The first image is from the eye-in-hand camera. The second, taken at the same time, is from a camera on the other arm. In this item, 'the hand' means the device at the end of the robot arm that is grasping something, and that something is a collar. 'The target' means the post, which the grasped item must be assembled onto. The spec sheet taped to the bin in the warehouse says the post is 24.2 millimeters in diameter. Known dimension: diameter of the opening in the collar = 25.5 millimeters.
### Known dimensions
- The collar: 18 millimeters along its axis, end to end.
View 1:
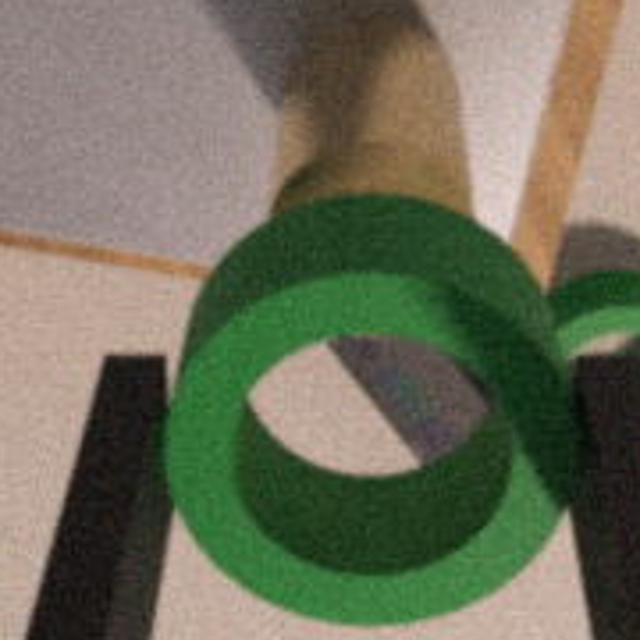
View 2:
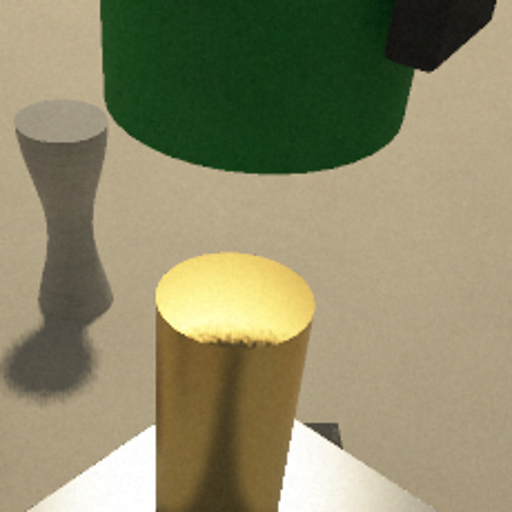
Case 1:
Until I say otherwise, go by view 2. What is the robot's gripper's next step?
It's lined up and straight, so slide it straight on.

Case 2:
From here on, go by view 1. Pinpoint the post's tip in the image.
(371, 241)

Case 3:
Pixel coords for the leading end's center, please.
(371, 365)

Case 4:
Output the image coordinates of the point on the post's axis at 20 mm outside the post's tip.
(371, 322)

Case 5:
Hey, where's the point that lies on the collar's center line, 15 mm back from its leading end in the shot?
(371, 444)

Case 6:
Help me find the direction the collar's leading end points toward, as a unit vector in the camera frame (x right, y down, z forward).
[0.00, -0.46, 0.89]

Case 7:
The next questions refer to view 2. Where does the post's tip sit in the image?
(235, 297)

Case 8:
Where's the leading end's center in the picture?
(253, 100)

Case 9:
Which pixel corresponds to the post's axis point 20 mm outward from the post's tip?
(247, 170)

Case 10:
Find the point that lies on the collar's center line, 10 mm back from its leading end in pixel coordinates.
(262, 11)

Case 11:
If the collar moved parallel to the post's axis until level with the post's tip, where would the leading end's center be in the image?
(235, 297)

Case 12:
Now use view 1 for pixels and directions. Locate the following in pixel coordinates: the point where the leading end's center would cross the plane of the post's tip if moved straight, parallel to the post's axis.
(371, 242)
